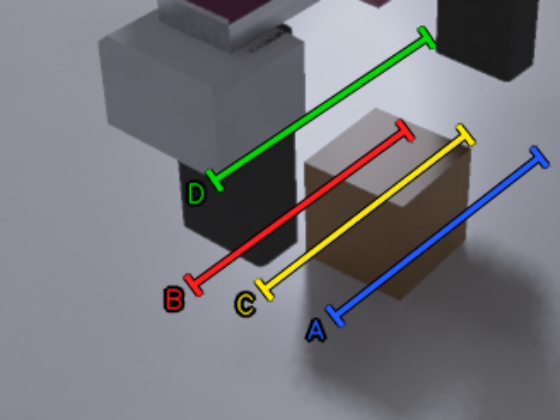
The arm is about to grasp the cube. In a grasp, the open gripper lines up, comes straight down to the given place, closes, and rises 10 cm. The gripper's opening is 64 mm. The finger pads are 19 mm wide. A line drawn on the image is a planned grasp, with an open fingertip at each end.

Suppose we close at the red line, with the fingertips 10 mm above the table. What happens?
It's held firmly, and lifts cleanly.
